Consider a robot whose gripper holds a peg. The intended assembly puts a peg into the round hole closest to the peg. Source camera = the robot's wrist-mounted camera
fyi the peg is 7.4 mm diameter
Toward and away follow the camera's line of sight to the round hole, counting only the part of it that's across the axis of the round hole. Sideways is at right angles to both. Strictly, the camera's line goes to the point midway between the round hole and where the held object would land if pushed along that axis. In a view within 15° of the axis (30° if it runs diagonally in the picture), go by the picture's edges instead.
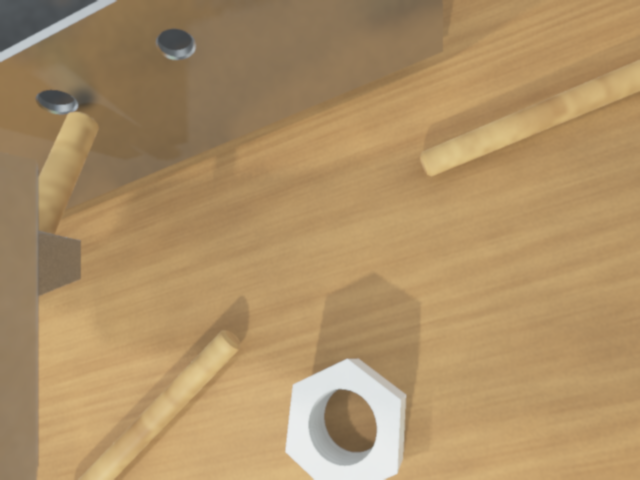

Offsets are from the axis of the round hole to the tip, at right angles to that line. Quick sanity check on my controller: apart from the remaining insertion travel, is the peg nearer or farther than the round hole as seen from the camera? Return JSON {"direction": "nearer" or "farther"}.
{"direction": "farther"}

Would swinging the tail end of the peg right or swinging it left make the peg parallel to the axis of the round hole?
right

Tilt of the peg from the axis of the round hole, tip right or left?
right
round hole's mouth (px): x=57, y=102
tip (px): x=84, y=119
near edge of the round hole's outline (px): x=56, y=91
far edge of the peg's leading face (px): x=85, y=125
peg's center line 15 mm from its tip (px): x=63, y=167
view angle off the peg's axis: 60°
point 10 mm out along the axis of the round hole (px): x=58, y=135
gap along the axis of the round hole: 3.0 mm
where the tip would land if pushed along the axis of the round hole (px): x=84, y=110
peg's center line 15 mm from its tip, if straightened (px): x=87, y=168
